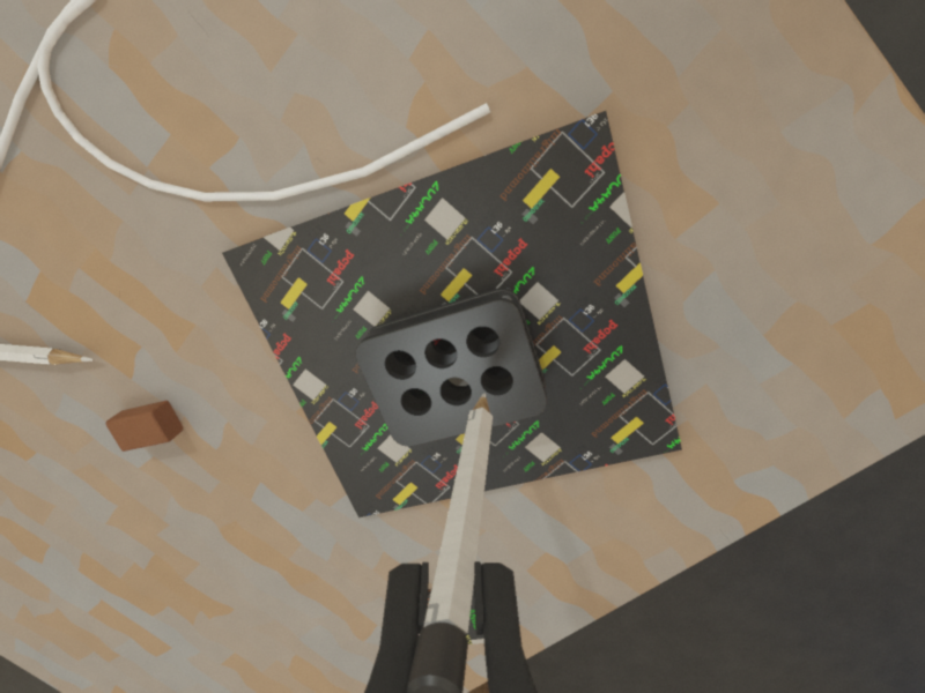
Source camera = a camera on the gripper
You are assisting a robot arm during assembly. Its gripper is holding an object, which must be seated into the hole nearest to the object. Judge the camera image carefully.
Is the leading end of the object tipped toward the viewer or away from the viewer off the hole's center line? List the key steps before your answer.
Leading end at (484, 394)
50 mm back along its center line: (473, 460)
If it were straight, that would be at (472, 469)
The difference has a component of 8.4 px toward the viewer
At about 2.64 px/mm, that's 8.4 / 2.64 = 3.2 mm
Its rear end leans asin(3.2 / 50) = 4° that way, so its leading end points away from the viewer
So: away
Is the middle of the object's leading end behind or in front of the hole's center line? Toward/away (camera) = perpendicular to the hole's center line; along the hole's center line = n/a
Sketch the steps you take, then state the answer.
Leading end at (484, 394), hole at (496, 381)
Gap along the axis ≈ 9.9 mm
Pushed straight in, it lands at (485, 383)
Its miss has a component of 3.8 px away from the viewer
Scale that way ≈ 2.11 px/mm
Offset = 3.8 / 2.11 = 1.8 mm
So: behind
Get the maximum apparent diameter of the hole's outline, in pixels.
33
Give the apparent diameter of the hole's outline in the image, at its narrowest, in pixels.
29
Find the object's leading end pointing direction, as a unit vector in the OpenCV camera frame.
[0.11, -0.32, 0.94]
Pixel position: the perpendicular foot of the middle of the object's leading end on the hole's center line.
(495, 391)
